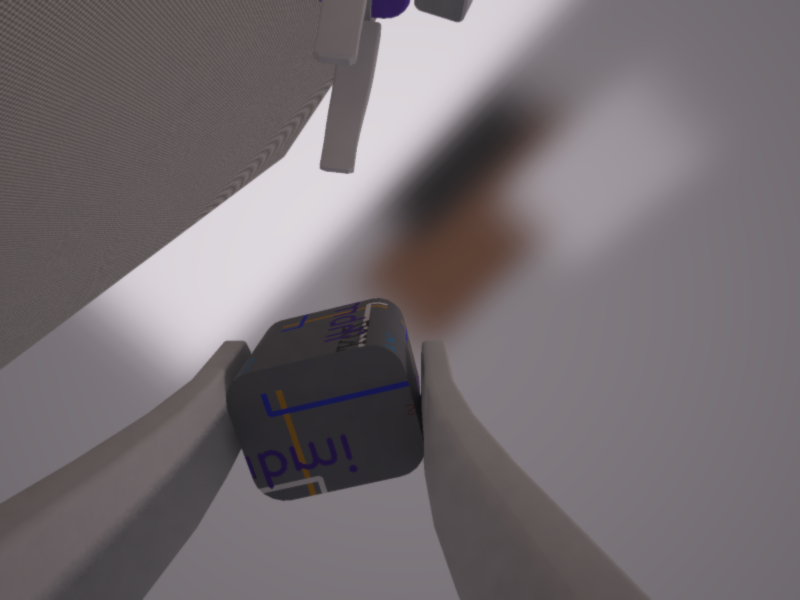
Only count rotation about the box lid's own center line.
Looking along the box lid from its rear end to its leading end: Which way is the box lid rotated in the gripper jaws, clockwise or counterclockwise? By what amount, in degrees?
14° counterclockwise
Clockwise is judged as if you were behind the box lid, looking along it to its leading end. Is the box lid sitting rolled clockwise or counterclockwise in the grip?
counterclockwise
